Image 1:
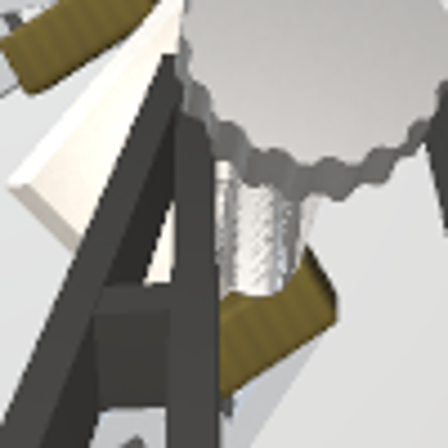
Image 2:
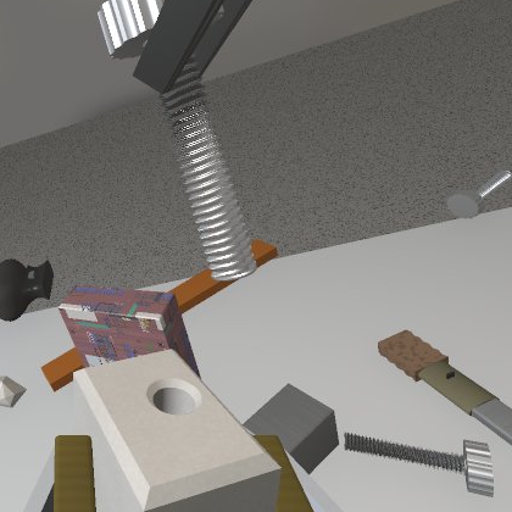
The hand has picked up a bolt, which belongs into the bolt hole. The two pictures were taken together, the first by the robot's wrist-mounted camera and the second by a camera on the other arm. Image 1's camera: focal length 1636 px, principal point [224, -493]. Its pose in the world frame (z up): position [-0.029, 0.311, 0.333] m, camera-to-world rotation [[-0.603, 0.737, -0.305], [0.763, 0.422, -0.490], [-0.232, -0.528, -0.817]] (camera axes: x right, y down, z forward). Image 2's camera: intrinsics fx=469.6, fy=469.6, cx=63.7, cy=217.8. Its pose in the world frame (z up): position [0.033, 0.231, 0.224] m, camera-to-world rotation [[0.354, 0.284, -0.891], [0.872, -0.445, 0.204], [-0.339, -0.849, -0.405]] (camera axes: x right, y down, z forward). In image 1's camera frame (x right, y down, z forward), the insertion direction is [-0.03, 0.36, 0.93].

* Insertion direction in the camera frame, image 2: [0.04, 0.95, 0.32]

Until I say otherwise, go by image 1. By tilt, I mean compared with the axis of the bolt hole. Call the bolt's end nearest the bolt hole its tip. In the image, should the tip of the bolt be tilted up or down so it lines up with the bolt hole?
up

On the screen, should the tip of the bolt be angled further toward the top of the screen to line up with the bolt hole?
Yes

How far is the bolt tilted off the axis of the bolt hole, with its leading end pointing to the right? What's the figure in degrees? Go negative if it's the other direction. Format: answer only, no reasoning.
-3

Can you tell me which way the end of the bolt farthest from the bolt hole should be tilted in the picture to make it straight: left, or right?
Left

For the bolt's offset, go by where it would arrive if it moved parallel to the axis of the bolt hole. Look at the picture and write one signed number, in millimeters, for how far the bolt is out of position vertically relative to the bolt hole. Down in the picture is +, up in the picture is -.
+9 mm

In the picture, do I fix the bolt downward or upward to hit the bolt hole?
Fix it upward in the picture.
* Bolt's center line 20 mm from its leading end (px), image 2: [202, 162]
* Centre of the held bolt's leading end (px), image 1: [256, 253]
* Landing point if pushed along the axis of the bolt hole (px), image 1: [244, 237]
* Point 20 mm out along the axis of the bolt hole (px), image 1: [239, 143]
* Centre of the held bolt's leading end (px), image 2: [234, 273]
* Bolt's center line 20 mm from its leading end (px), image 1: [277, 175]
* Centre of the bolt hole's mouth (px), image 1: [233, 144]
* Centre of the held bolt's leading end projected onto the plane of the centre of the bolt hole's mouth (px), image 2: [223, 408]
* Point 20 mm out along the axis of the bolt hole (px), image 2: [177, 307]
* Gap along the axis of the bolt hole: 29 mm
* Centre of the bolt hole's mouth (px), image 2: [173, 395]
